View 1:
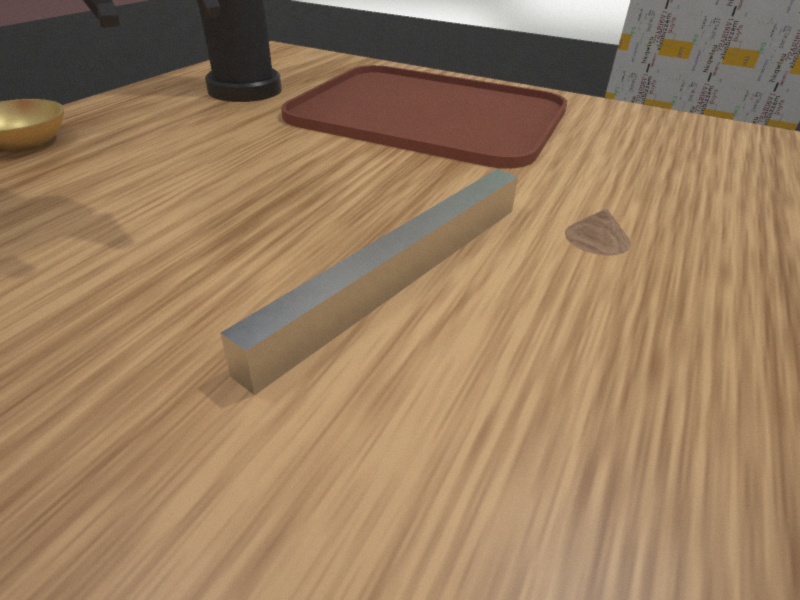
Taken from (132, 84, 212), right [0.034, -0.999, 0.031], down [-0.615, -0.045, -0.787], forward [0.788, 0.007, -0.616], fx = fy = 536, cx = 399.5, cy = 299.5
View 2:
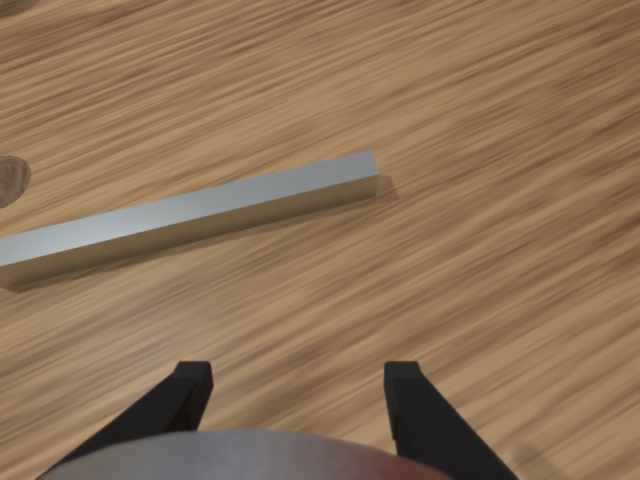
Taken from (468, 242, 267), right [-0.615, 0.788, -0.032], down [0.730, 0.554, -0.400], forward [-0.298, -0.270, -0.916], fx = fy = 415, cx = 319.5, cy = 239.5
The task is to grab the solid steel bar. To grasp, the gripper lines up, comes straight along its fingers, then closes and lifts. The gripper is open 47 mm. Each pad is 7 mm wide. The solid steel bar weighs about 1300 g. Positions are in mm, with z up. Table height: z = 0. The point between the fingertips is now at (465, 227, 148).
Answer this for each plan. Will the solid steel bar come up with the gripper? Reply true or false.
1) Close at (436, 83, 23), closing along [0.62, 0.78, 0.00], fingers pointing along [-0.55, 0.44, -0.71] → true
